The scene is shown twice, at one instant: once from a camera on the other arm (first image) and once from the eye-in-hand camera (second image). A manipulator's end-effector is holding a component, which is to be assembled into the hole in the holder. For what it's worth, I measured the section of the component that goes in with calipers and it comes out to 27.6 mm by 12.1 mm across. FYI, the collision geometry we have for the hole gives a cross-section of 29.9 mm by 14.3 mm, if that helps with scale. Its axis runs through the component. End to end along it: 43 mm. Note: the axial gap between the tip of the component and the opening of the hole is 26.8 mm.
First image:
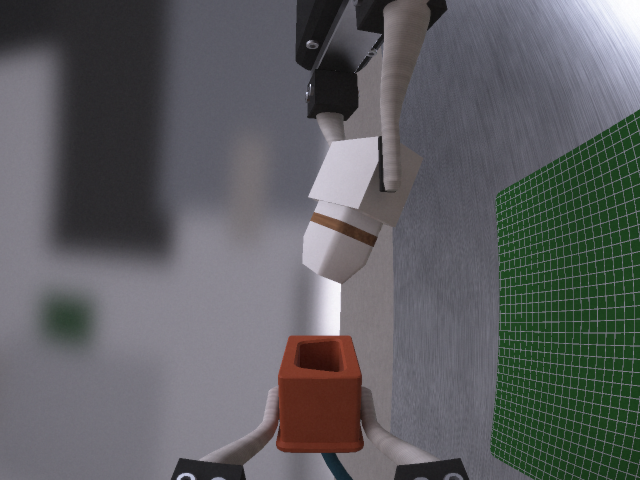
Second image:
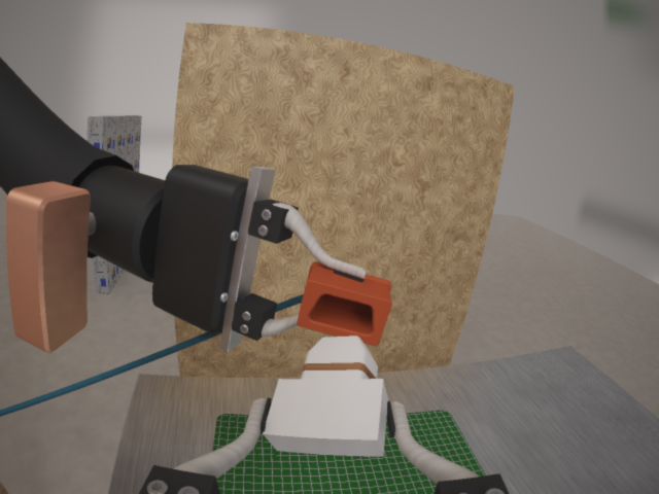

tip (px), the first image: (320, 272)
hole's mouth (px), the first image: (319, 353)
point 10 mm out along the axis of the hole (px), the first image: (319, 324)
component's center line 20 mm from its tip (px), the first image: (345, 214)
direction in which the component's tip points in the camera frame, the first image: [-0.40, 0.92, 0.02]
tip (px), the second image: (341, 343)
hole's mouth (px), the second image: (343, 314)
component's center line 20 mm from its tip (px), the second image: (334, 387)
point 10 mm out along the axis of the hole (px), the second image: (342, 324)
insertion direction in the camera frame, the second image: [0.08, -0.24, 0.97]
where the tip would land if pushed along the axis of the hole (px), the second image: (345, 315)
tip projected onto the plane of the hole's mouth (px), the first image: (320, 352)
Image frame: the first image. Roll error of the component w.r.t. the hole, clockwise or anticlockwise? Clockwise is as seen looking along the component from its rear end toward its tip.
anticlockwise
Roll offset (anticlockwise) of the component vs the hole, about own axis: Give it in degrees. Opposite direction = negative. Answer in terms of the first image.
25
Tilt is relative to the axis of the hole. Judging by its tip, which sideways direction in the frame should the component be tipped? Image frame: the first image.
Right
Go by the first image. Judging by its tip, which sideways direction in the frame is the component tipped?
Left
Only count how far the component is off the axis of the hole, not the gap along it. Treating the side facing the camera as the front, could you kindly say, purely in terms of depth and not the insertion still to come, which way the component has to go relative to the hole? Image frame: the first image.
Toward the front
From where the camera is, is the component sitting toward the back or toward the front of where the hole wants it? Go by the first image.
back
